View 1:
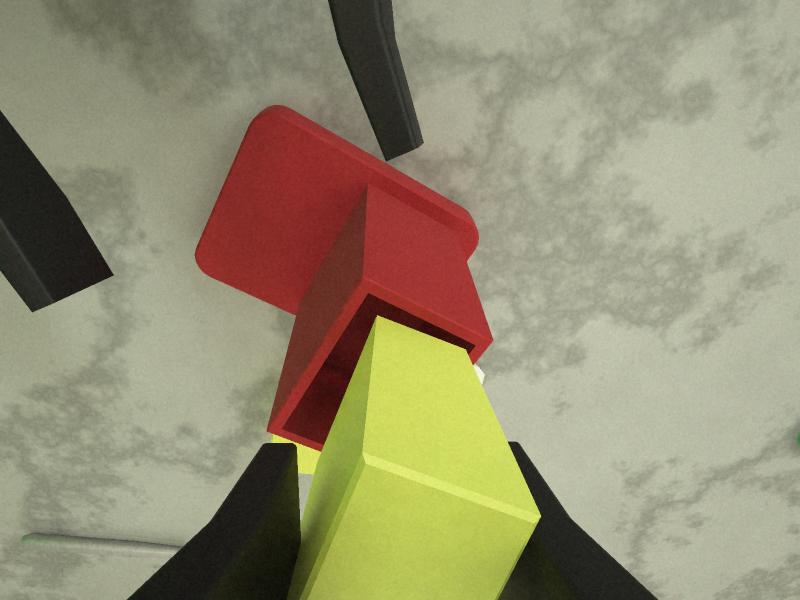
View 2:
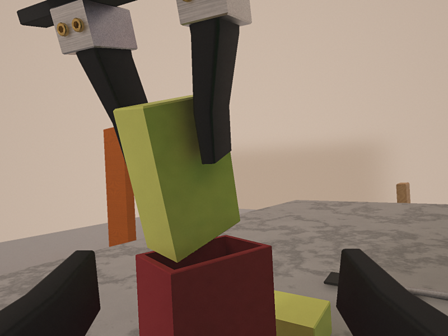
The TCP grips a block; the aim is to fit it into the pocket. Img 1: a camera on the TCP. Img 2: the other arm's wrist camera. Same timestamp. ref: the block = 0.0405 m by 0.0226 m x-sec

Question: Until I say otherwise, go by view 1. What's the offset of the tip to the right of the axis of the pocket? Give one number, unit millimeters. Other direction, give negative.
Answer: 3.7

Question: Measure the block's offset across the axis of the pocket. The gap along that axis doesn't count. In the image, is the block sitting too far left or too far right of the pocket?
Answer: Right

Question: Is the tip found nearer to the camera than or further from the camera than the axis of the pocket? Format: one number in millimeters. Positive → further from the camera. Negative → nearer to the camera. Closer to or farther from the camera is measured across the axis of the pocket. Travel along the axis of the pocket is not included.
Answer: -0.8

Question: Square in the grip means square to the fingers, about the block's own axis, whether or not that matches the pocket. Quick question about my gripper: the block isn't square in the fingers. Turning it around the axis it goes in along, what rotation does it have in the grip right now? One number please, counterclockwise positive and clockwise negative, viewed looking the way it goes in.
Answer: -22°

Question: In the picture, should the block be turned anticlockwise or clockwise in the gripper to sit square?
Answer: anticlockwise

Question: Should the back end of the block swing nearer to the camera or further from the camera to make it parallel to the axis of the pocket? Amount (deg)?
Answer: further, 18°

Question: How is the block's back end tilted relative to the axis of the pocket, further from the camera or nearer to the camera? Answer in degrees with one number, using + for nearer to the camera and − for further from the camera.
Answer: 18

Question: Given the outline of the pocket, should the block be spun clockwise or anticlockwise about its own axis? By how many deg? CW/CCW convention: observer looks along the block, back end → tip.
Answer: clockwise, 8°

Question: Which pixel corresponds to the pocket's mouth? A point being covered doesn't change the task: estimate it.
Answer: (374, 389)

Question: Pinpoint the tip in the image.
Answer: (389, 405)

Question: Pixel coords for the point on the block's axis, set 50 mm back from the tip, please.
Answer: (388, 545)

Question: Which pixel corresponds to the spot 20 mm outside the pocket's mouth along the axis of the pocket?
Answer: (374, 447)

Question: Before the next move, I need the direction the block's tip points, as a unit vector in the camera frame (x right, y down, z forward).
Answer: [-0.02, -0.22, 0.98]

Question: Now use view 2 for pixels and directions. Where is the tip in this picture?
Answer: (196, 234)

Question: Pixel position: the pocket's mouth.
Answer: (204, 249)

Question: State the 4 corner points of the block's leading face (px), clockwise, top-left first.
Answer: (149, 248), (209, 214), (238, 222), (177, 262)

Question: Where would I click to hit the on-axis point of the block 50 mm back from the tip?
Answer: (176, 133)

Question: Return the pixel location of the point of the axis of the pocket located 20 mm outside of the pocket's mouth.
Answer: (202, 208)

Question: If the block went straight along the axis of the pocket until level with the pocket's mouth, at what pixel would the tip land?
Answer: (196, 249)

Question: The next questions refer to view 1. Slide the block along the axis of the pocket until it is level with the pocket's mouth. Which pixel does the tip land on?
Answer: (389, 386)

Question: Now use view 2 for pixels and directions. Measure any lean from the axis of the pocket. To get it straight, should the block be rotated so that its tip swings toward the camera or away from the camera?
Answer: Toward the camera

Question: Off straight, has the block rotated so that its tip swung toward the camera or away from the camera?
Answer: Away from the camera
